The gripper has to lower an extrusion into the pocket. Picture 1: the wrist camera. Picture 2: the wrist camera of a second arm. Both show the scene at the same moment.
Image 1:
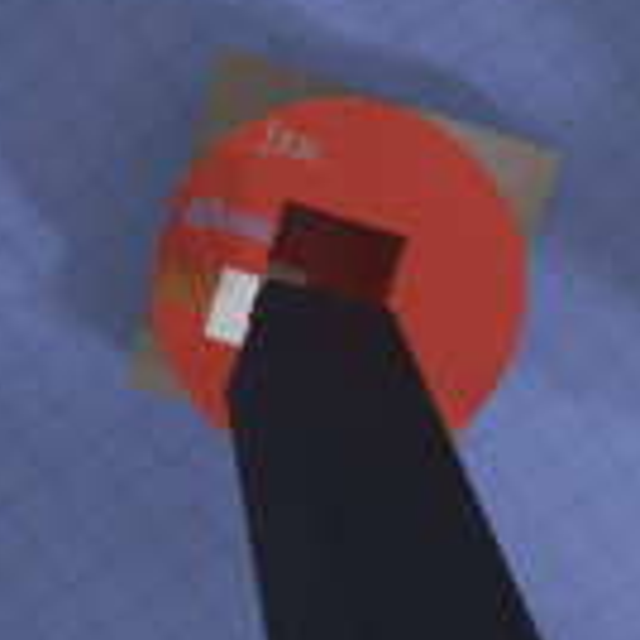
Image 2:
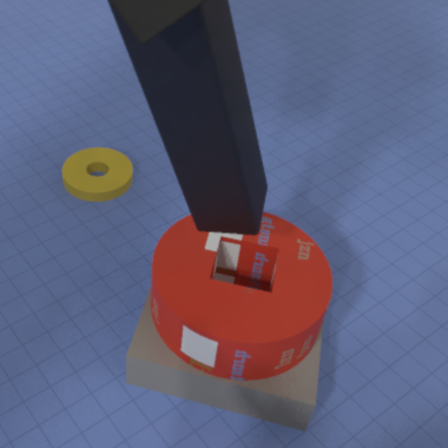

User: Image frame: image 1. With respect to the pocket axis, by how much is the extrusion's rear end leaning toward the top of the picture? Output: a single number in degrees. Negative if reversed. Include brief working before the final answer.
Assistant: Leading end at [309, 354]
50 mm back along its center line: [379, 587]
If it were straight, that would be at [299, 460]
The difference has a component of 137.7 px toward the bottom of the picture
At about 9.23 px/mm, that's 137.7 / 9.23 = 14.9 mm
Its rear end leans asin(14.9 / 50) = 17° that way, so its leading end points toward the top of the picture
So: -17
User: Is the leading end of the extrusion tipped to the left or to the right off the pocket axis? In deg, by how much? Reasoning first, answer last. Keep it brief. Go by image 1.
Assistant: Leading end at [309, 354]
50 mm back along its center line: [379, 587]
If it were straight, that would be at [299, 460]
The difference has a component of 79.8 px to the right
At about 9.56 px/mm, that's 79.8 / 9.56 = 8.3 mm
Its rear end leans asin(8.3 / 50) = 10° that way, so its leading end points to the left
So: 10 deg left
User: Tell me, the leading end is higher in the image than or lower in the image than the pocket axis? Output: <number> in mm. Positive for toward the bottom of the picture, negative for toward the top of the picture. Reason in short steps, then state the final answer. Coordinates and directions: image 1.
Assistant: Leading end at [309, 354], pocket at [327, 279]
Gap along the axis ≈ 24.2 mm
Pushed straight in, it lands at [312, 321]
Its miss has a component of 42.2 px toward the bottom of the picture
Scale that way ≈ 6.12 px/mm
Offset = 42.2 / 6.12 = 6.9 mm
So: 6.9
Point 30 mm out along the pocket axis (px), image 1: [325, 313]
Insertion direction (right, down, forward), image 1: [0.00, -0.14, 0.99]
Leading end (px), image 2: [232, 207]
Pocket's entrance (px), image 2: [245, 263]
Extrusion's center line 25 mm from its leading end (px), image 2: [217, 158]
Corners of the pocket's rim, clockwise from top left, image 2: [220, 235], [279, 248], [271, 292], [209, 278]
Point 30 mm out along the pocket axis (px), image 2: [257, 198]
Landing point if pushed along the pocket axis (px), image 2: [224, 258]
